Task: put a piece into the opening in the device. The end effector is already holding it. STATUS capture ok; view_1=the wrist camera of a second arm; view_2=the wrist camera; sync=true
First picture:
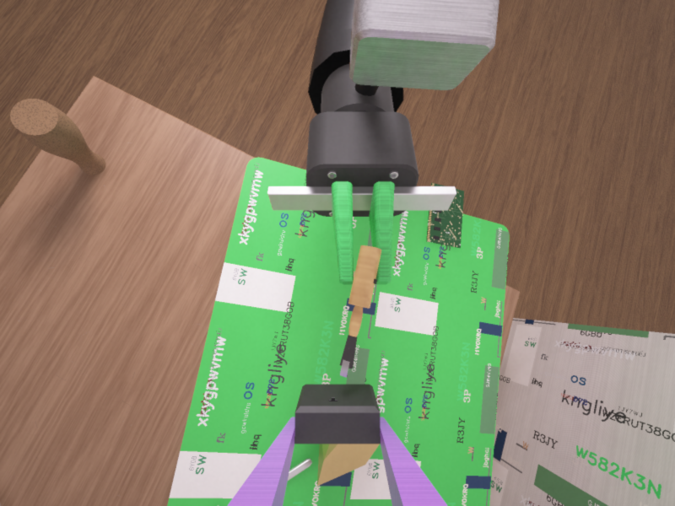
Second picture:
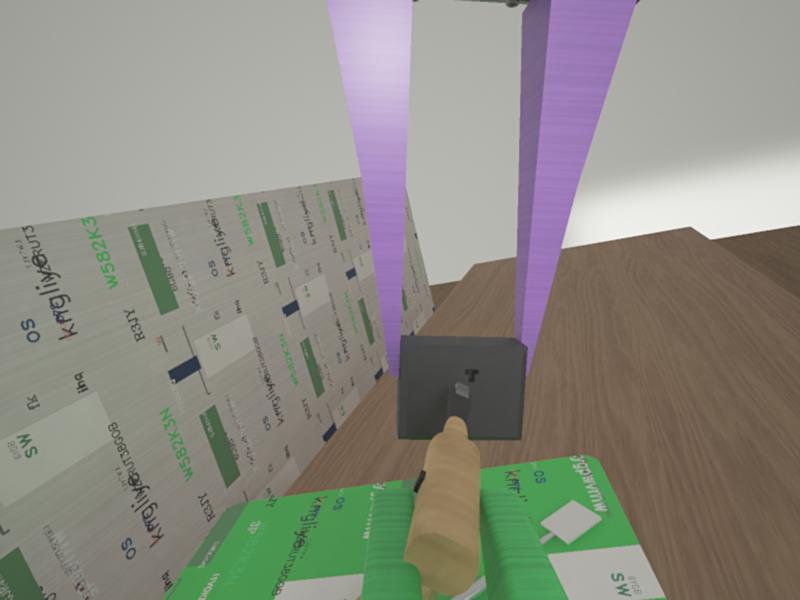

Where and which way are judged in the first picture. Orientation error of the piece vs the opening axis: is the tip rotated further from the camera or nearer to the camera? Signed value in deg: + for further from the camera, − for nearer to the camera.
-5
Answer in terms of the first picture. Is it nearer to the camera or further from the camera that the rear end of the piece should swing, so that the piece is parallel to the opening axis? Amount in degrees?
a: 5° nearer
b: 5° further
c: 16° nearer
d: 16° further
a
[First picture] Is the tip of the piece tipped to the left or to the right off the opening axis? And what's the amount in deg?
Left, 12°
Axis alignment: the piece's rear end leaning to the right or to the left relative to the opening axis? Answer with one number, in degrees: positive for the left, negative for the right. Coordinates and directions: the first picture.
-12
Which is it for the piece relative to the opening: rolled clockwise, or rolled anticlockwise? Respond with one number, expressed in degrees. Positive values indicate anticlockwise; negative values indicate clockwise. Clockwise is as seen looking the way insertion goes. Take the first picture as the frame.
-21
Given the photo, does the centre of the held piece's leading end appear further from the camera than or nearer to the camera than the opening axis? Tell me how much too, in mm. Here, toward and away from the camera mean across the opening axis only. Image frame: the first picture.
Further, 0.7 mm
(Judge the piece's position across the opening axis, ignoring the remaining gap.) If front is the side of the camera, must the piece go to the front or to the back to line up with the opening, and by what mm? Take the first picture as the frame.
To the front, 0.7 mm.
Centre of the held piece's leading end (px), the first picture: (344, 375)
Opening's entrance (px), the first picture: (333, 399)
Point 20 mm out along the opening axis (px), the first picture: (333, 357)
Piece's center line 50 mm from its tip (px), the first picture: (365, 275)
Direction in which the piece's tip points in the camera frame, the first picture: [-0.22, 0.97, -0.12]
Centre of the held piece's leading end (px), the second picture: (460, 389)
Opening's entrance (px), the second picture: (471, 376)
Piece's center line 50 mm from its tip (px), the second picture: (447, 502)
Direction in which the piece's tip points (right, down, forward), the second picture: [0.17, -0.21, 0.96]
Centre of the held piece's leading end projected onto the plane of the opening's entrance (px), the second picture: (454, 377)
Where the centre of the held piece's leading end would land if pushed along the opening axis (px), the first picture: (344, 398)
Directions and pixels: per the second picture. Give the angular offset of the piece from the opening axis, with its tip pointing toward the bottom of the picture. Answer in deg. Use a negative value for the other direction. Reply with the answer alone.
-5
